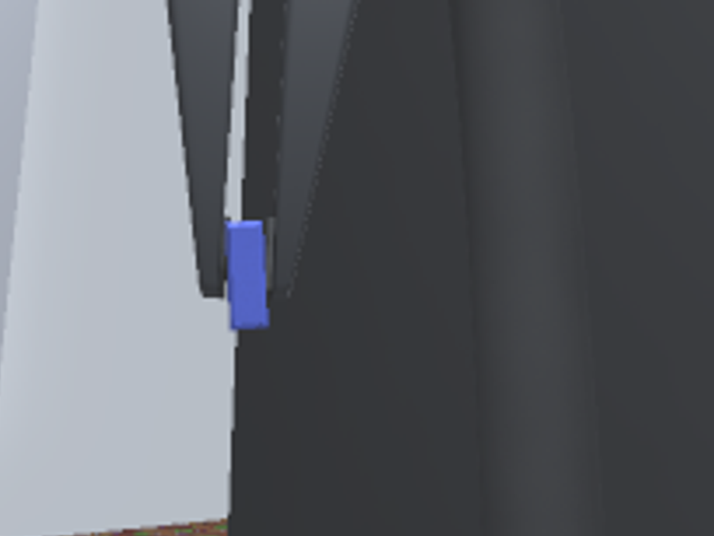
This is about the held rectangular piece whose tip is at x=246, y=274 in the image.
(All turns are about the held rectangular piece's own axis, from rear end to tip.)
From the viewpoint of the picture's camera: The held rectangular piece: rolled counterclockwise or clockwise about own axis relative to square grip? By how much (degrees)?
Counterclockwise, 6 degrees
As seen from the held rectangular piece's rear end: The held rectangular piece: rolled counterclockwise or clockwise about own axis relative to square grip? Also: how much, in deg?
Clockwise, 6 degrees
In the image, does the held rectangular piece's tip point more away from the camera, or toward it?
Toward
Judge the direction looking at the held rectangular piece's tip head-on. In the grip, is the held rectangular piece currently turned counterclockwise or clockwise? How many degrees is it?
Counterclockwise, 6 degrees
